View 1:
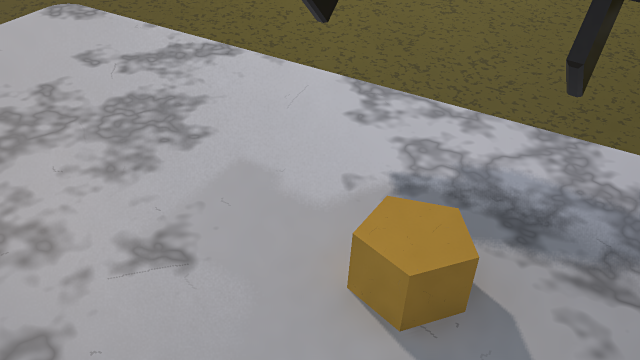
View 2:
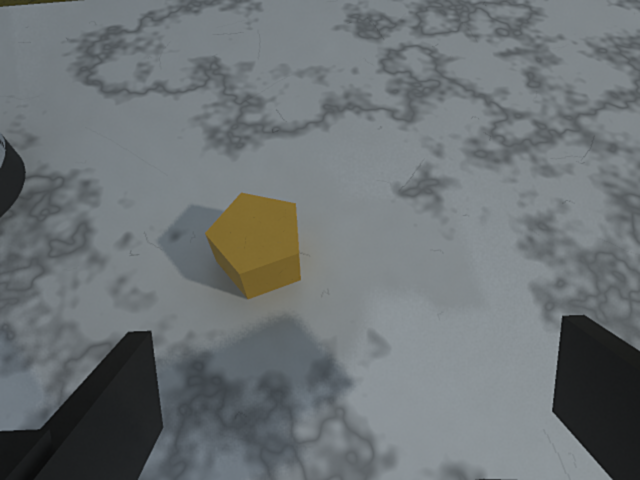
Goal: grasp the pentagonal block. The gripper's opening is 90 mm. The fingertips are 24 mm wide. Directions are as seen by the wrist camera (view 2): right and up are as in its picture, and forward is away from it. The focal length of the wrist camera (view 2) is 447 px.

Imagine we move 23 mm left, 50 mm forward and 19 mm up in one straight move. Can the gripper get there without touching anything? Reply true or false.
true

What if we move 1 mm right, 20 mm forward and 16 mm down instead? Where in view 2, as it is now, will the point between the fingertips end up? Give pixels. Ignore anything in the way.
(356, 405)
